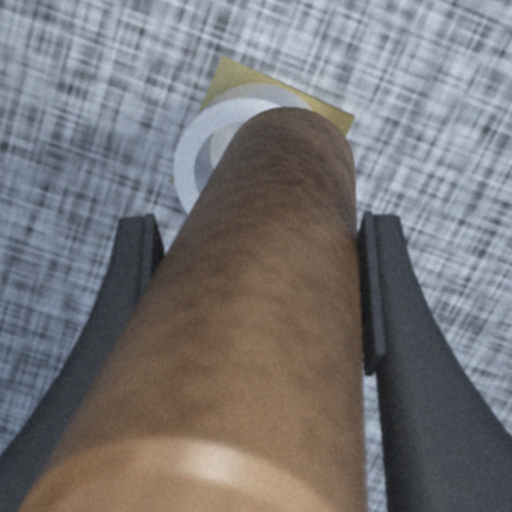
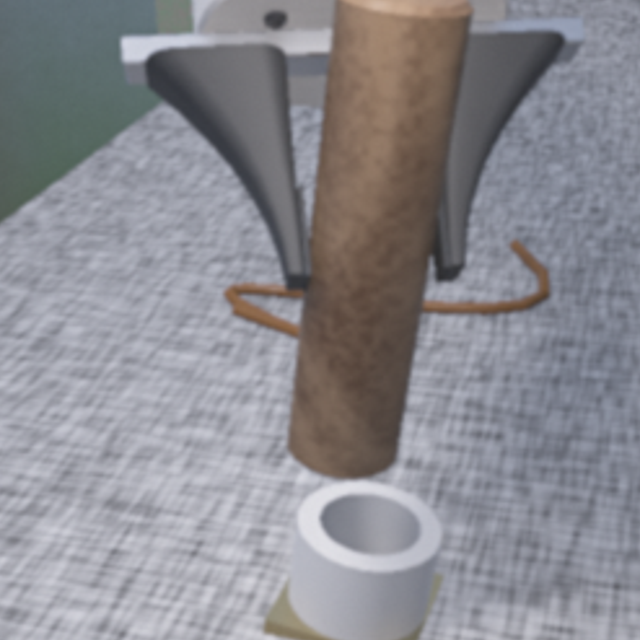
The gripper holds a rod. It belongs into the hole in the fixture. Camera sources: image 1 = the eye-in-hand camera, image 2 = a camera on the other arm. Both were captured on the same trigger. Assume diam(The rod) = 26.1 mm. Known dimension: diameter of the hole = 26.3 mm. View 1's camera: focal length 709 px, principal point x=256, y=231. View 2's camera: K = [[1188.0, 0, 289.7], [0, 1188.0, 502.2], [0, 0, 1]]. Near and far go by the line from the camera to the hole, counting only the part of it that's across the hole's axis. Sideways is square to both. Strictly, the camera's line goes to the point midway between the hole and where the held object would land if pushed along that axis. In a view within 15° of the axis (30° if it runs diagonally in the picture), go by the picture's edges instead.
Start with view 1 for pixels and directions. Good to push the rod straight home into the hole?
Not yet. Swing the rod's back end 2 degrees toward the viewer, pivoting on its leading end. Move the rod 8 mm to the left and 13 mm away from the viewer. Then slide it straight in.

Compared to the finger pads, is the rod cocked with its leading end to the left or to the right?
right
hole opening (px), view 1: x=247, y=175
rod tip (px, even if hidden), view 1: x=289, y=169
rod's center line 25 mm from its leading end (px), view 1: x=278, y=213
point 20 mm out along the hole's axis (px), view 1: x=235, y=199
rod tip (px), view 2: x=341, y=453
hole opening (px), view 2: x=370, y=523
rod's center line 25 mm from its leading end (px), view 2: x=354, y=357
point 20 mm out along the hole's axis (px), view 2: x=381, y=458
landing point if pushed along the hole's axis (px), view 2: x=327, y=544
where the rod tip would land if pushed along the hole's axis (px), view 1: x=297, y=139

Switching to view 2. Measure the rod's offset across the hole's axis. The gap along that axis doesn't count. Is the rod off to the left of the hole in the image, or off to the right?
It's off to the left.

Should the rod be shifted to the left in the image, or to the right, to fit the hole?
It should be shifted to the right.
